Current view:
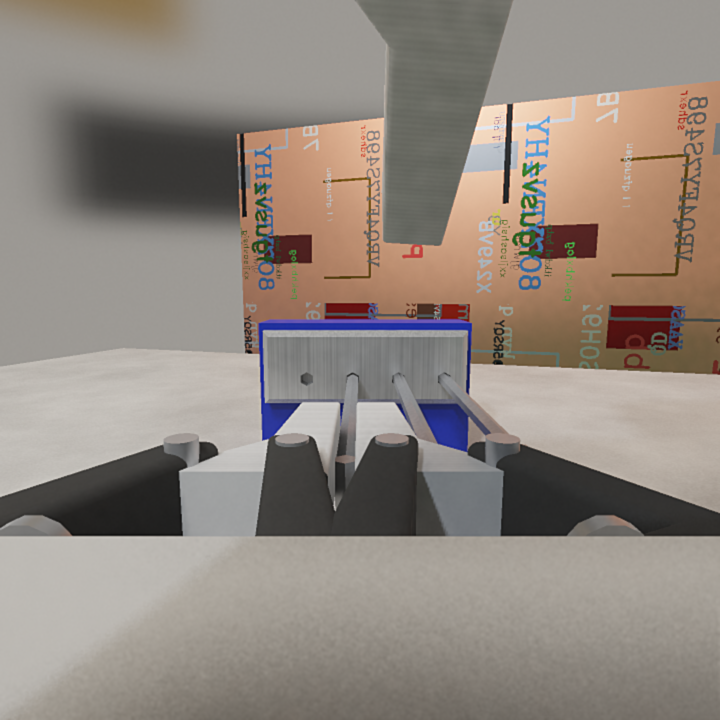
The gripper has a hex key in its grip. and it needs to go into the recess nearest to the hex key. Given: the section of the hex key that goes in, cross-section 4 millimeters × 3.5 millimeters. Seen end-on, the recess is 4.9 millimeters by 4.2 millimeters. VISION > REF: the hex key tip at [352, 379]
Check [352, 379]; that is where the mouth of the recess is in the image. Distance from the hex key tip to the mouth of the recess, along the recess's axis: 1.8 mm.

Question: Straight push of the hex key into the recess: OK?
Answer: Yes. It's lined up and straight, so guide it straight in.
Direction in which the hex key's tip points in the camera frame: [0.00, -0.15, 0.99]
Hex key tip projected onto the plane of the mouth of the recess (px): [352, 378]
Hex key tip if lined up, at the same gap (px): [352, 380]
